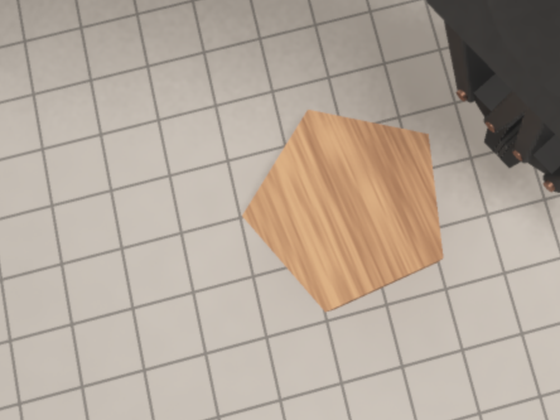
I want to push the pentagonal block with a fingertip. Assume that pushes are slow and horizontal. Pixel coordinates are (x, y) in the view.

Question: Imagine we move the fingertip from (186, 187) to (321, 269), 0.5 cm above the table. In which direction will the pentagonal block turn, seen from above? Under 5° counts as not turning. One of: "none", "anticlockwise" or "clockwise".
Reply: anticlockwise
